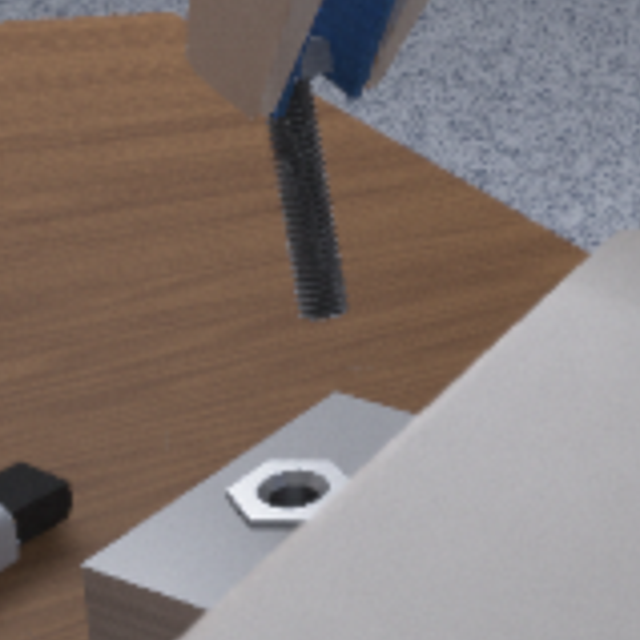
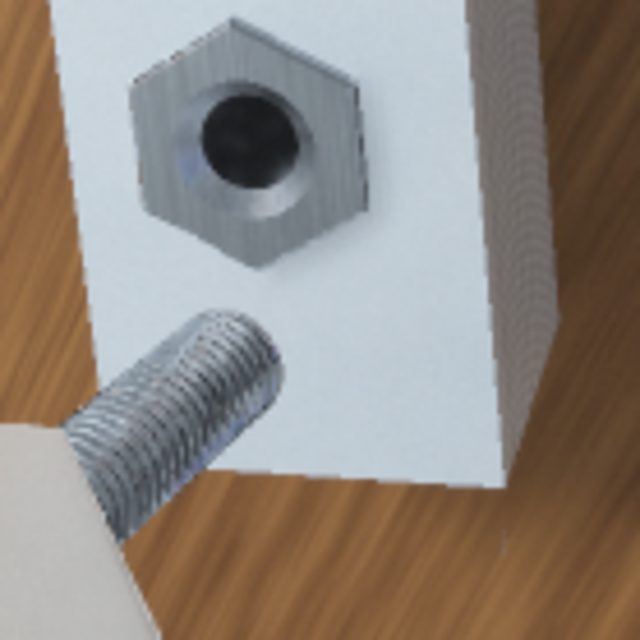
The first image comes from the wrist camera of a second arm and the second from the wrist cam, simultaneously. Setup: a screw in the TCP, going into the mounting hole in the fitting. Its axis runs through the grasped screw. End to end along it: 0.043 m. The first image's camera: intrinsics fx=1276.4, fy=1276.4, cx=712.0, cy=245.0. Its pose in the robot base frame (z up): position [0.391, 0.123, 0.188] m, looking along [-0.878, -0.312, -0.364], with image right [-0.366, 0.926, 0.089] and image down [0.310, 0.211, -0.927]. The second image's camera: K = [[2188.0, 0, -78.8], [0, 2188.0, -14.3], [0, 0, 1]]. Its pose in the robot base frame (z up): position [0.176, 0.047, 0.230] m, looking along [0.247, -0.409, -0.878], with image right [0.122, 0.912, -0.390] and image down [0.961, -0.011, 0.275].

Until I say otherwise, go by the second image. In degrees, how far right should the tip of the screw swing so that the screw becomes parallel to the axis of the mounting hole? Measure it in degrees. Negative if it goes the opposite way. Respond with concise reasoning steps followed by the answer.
Tip at [232, 361]
10 mm back along its center line: [162, 421]
If it were straight, that would be at [190, 428]
The difference has a component of 28.8 px left
At about 15.47 px/mm, that's 28.8 / 15.47 = 1.9 mm
Its back end leans asin(1.9 / 10) = 11° that way, so its tip points right
Answer: -11

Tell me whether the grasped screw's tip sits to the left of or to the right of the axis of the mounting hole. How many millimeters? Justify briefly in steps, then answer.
Tip at [232, 361], mounting hole at [243, 150]
Gap along the axis ≈ 36.2 mm
Pushed straight in, it lands at [349, 172]
Its miss has a component of 107.8 px right
Scale that way ≈ 12.05 px/mm
Offset = 107.8 / 12.05 = 8.9 mm
Answer: right, 8.9 mm
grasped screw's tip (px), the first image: [324, 313]
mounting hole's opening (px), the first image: [293, 488]
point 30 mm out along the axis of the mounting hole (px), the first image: [287, 331]
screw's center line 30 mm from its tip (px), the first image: [293, 127]
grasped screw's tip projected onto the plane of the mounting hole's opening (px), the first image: [329, 507]
